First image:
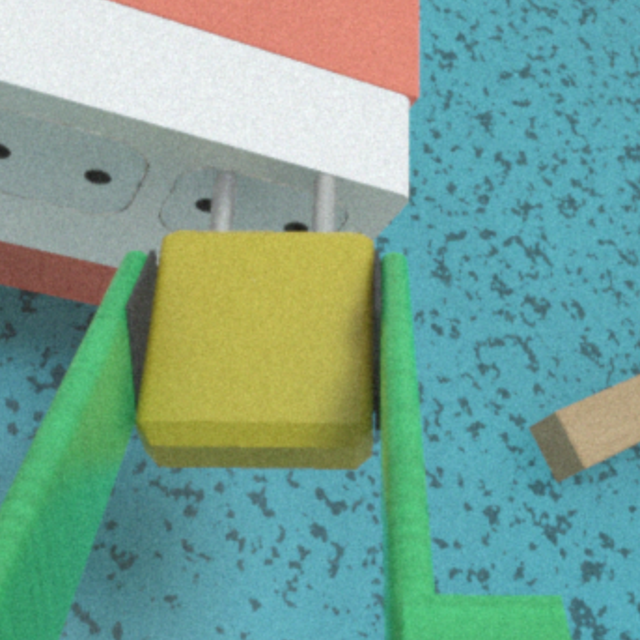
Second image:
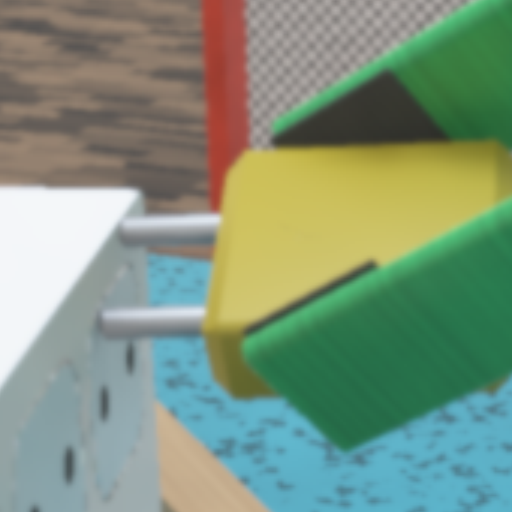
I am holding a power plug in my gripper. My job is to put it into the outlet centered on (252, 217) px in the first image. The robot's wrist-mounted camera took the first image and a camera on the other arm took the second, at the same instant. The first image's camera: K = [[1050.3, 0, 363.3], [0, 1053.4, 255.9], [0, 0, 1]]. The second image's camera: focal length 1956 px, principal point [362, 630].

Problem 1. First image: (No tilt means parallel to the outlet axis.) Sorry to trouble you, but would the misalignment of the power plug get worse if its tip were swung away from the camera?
Yes
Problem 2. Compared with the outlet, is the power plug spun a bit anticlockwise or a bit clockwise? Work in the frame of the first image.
anticlockwise
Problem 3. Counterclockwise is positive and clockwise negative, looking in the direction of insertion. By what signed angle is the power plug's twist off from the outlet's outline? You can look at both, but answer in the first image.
+25°
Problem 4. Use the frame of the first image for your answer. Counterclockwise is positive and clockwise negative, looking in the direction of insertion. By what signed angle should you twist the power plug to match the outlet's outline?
-25°
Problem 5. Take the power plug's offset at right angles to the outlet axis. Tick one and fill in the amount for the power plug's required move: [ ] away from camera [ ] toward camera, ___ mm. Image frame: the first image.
Away from camera, 15.2 mm
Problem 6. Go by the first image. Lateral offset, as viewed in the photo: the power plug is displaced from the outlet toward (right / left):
Right
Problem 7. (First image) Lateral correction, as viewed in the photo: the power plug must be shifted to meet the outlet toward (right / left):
Left
